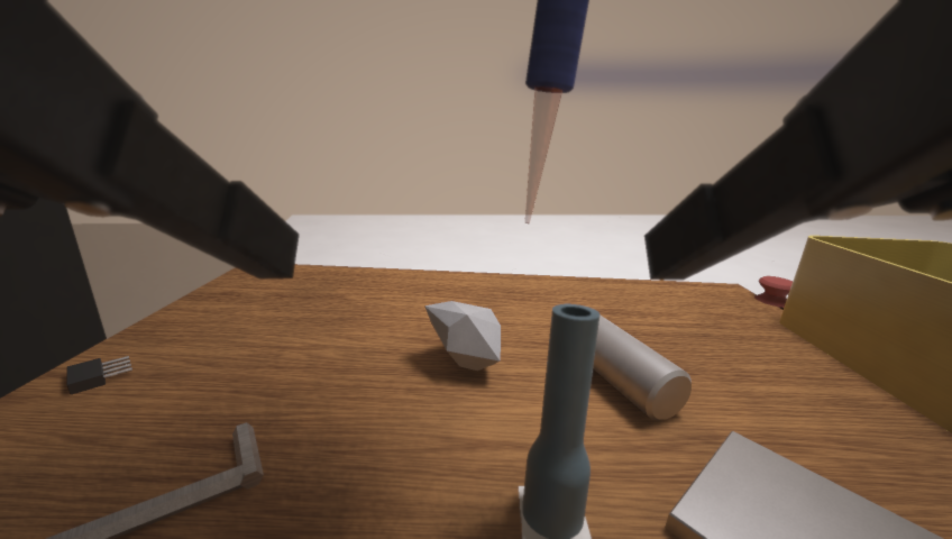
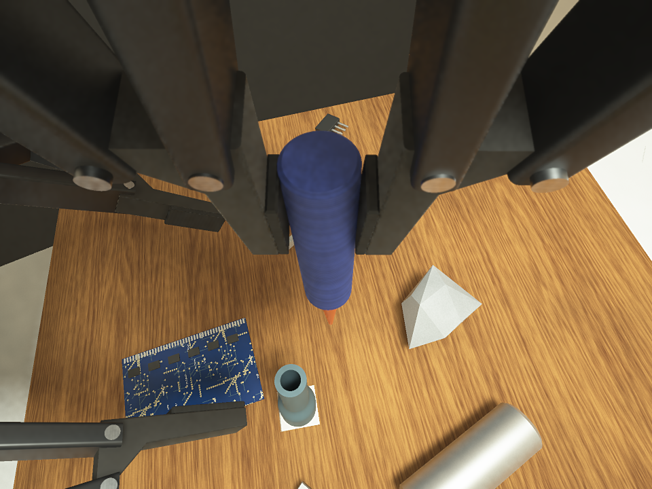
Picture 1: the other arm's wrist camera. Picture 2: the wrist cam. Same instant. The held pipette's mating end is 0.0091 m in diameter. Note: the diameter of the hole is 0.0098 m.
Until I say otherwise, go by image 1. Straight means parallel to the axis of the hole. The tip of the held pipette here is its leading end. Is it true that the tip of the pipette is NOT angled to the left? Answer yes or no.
no
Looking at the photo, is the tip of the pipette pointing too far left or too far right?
It's pointing too far left.
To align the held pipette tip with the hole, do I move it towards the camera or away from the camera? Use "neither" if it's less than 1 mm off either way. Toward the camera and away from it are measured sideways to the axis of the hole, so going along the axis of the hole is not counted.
towards
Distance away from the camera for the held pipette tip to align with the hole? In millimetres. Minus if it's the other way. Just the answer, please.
-18.3
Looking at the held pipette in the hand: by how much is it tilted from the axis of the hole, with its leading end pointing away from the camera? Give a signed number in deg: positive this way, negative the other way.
2.4
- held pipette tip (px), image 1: (527, 223)
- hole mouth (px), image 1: (575, 311)
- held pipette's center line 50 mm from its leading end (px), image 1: (551, 72)
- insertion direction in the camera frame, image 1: [-0.05, 0.97, 0.24]
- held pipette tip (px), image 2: (330, 322)
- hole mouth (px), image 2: (290, 380)
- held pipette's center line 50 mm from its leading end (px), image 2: (327, 283)
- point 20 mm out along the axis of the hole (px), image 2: (287, 370)
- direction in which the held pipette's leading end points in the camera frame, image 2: [0.03, 0.43, 0.90]
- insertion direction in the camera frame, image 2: [-0.01, 0.51, 0.86]
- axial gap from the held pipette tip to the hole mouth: 25.4 mm
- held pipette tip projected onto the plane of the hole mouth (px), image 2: (329, 340)
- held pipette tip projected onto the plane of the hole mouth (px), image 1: (521, 290)
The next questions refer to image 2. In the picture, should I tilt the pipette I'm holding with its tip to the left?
Yes
